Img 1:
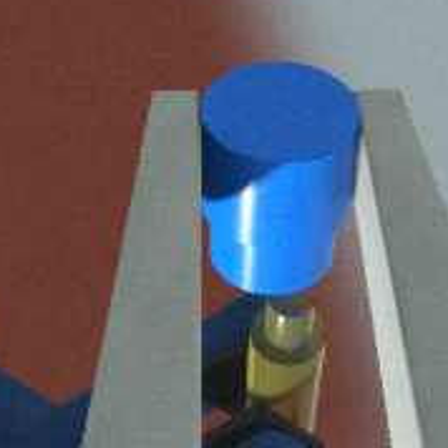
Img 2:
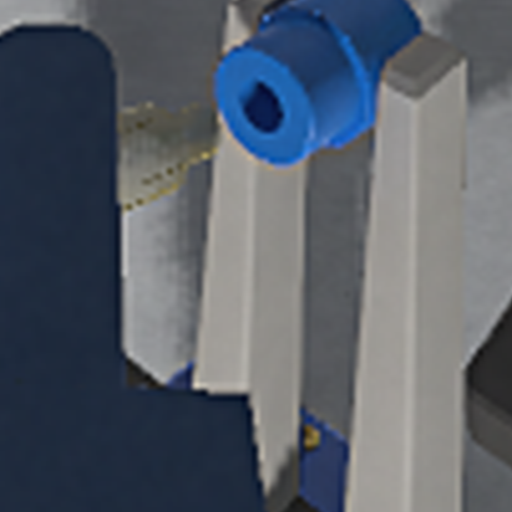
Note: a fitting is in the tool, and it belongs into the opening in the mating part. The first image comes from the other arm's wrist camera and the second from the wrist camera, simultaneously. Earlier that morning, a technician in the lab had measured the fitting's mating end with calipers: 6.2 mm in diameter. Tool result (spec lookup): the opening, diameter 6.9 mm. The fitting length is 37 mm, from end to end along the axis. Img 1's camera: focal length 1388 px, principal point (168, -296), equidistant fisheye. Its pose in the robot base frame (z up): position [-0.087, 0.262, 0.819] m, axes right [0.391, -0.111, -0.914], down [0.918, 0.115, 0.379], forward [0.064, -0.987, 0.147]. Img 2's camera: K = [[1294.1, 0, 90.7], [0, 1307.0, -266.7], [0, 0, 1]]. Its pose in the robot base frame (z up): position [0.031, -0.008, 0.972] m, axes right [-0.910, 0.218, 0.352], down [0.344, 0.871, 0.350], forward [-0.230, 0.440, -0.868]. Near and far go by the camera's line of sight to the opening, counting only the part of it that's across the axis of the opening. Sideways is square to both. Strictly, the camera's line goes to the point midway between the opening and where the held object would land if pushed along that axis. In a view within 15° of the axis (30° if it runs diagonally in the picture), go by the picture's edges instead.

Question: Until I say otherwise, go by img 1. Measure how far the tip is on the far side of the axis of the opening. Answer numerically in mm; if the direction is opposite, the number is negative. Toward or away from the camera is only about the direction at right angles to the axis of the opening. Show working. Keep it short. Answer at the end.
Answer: Img 1: tip at (291, 298), opening at (271, 252)
Img 2: tip at (204, 129), opening at (260, 106)
Let g be the gap along the axis, d the offset away from img 1's camera, and s the offset to the right in img 1
s ≈ 2.9 mm
In img 1 it looks 5.9 mm out along the axis: 0.7 g - 0.72 d + 0.01 s = 5.9
In img 2 it looks -1.2 mm across the axis (down is positive): -0.71 d - 0.7 s = -1.2
Solving: g = 7.2 mm, d = -1.2 mm
So: -1.2
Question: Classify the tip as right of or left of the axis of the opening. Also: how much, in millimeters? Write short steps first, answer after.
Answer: Tip at (291, 298), opening at (271, 252)
Gap along the axis ≈ 7.2 mm
Pushed straight in, it lands at (294, 260)
Its miss has a component of 23.5 px right
Scale that way ≈ 8.01 px/mm
Offset = 23.5 / 8.01 = 2.9 mm
So: Right, 2.9 mm
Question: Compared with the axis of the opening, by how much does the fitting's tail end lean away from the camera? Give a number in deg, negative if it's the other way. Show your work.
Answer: Tip at (291, 298)
30 mm back along its center line: (280, 405)
If it were straight, that would be at (279, 435)
The difference has a component of 27.5 px away from the camera
At about 5.34 px/mm, that's 27.5 / 5.34 = 5.1 mm
Its tail end leans asin(5.1 / 30) = 10° that way, so its tip points towards the camera
So: 10
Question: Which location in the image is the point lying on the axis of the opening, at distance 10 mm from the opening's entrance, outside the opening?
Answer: (268, 304)
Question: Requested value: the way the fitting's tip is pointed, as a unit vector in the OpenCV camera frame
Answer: [-0.02, -0.84, -0.55]
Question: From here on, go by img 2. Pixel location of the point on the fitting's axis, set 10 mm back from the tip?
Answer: (149, 150)
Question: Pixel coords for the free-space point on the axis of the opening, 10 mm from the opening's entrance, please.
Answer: (208, 139)
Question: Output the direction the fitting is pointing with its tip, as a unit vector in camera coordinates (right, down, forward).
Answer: [0.70, -0.03, 0.71]
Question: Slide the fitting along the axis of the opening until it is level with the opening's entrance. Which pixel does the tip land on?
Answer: (241, 106)
